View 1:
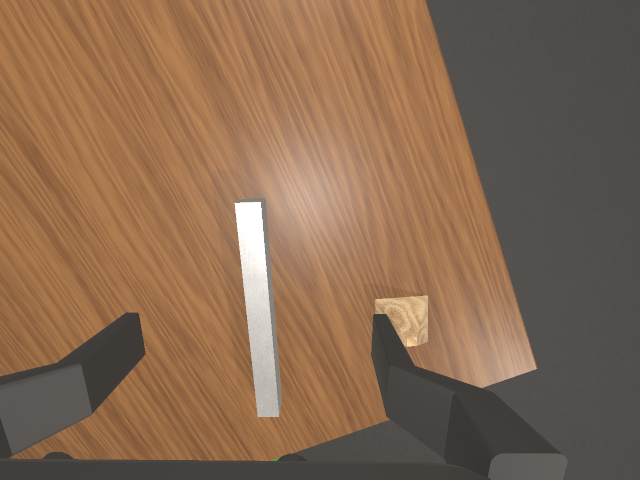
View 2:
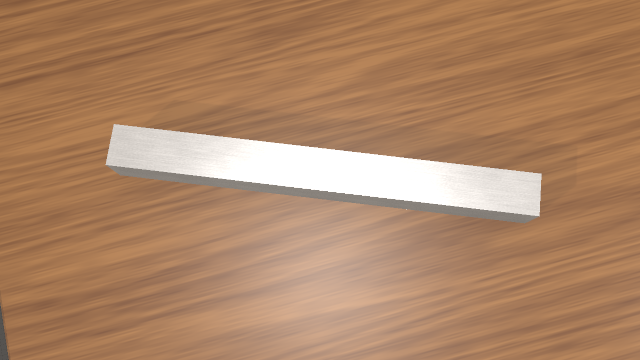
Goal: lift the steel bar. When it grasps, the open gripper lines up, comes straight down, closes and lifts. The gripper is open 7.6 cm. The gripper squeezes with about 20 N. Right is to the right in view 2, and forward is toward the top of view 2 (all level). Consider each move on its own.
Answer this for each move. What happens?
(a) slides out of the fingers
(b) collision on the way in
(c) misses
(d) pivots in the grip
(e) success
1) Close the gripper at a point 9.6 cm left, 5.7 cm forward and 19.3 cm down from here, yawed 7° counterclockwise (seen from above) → e
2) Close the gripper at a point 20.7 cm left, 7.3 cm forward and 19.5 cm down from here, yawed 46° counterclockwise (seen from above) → a
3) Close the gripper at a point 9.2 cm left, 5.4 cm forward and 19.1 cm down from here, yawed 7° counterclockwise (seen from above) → e
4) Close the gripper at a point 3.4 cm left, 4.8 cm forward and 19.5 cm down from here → d
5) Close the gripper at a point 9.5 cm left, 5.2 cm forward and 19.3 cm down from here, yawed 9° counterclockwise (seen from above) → e
